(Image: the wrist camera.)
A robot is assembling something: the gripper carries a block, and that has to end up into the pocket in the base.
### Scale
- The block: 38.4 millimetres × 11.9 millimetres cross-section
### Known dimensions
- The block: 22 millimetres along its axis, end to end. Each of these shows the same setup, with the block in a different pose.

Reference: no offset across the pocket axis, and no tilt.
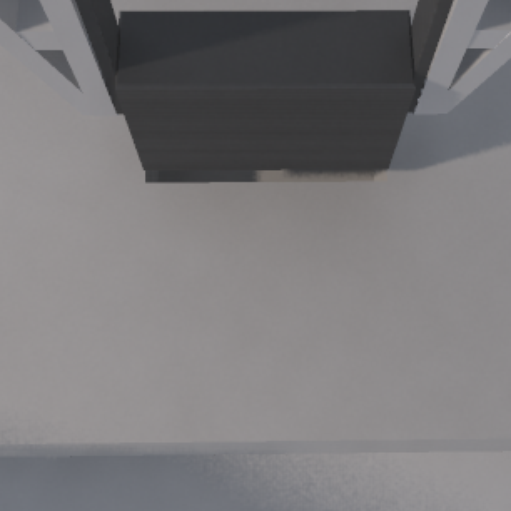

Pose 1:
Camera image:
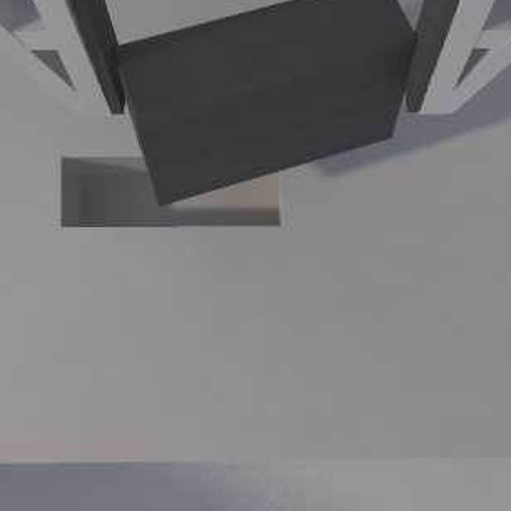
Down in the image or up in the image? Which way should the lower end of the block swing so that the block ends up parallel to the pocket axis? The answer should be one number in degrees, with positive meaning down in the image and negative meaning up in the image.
-18
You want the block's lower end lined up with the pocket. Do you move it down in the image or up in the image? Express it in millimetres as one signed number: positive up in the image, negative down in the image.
-5
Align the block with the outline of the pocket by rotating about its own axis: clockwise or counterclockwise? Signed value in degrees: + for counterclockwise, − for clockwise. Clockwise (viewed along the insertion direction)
-18
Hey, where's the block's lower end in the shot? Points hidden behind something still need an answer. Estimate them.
[265, 142]
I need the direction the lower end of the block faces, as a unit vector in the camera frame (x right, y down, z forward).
[-0.02, 0.35, 0.94]

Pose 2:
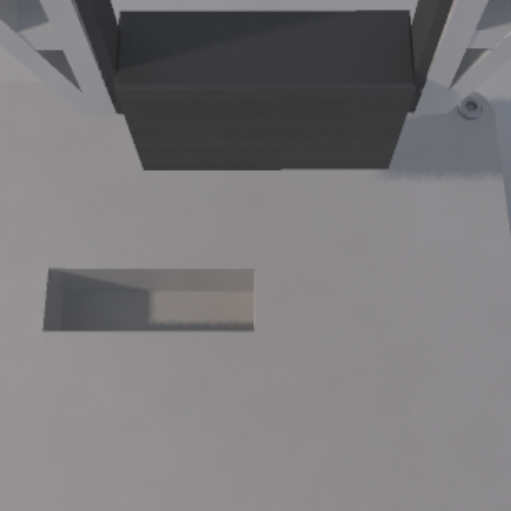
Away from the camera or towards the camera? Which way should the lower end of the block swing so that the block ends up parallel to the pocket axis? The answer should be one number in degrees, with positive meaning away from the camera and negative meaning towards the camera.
-2
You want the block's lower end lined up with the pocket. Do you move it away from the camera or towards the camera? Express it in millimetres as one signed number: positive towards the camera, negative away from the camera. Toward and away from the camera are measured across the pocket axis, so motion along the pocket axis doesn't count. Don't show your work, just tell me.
15
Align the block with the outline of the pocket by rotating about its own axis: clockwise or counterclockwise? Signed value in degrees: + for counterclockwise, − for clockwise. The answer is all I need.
0
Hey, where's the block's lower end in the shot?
[266, 137]
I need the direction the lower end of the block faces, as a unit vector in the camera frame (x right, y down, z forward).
[-0.01, 0.27, 0.96]
